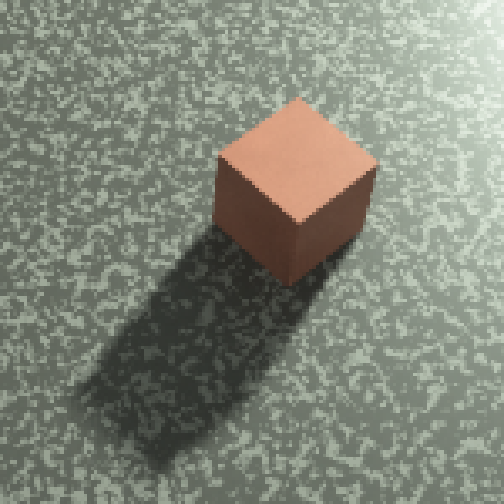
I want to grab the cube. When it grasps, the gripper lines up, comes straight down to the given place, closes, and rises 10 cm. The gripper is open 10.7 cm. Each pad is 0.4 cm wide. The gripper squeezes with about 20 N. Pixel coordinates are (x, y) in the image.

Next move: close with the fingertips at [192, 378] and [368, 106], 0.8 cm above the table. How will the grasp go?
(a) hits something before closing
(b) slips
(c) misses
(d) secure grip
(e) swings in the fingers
d
